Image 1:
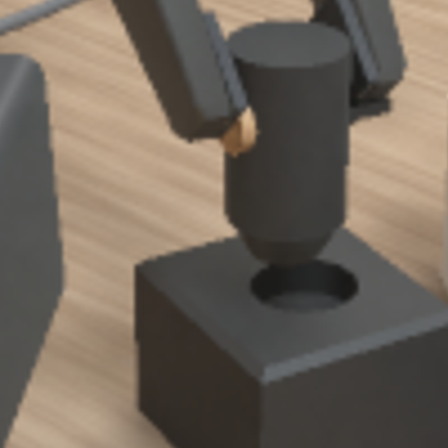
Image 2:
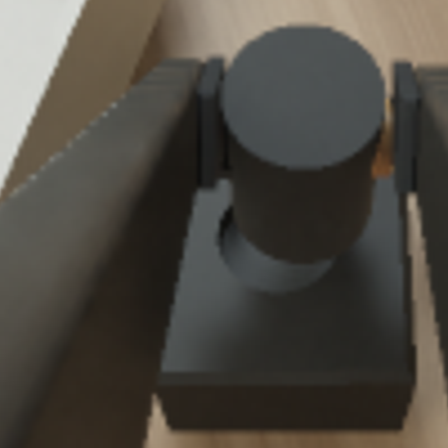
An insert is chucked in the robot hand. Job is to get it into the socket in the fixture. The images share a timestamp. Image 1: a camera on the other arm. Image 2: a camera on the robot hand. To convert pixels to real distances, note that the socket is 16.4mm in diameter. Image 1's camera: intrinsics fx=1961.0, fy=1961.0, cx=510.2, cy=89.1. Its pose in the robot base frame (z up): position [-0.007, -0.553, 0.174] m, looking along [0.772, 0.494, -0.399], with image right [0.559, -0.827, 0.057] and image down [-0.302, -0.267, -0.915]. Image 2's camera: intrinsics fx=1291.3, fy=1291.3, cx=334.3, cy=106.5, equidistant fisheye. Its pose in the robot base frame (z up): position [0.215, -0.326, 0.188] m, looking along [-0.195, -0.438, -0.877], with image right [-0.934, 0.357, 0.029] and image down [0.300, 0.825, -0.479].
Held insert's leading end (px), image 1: (285, 248)
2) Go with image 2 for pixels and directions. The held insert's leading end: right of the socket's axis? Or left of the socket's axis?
Right
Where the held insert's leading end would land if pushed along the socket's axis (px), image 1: (285, 289)
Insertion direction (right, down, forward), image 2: [-0.03, 0.48, 0.88]
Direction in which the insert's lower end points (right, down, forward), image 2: [-0.03, 0.48, 0.88]
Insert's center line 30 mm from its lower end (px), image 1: (288, 62)
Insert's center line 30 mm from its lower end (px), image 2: (303, 107)
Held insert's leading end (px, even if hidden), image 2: (301, 217)
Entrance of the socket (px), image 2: (278, 236)
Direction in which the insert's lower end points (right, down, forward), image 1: [-0.06, 0.92, 0.40]
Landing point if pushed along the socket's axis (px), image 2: (301, 238)
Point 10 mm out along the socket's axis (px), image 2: (277, 205)
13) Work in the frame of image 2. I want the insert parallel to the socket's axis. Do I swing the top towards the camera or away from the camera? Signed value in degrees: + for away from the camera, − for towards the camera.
0
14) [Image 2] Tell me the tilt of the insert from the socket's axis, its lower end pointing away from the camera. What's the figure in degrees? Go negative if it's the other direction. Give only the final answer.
0
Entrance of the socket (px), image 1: (304, 285)
